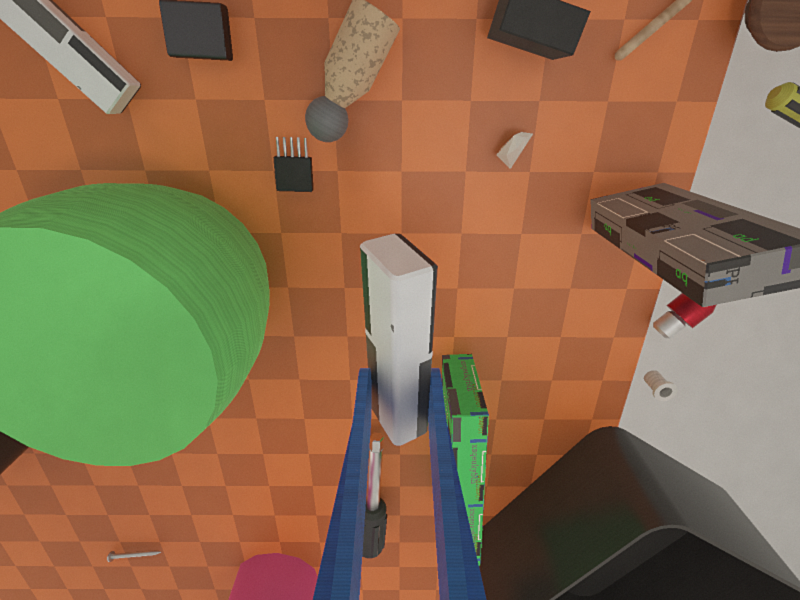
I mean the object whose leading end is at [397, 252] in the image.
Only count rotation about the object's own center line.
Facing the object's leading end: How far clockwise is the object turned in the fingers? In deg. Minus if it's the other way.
-29

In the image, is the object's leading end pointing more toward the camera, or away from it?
toward

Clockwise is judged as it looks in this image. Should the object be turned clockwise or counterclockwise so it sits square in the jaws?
clockwise
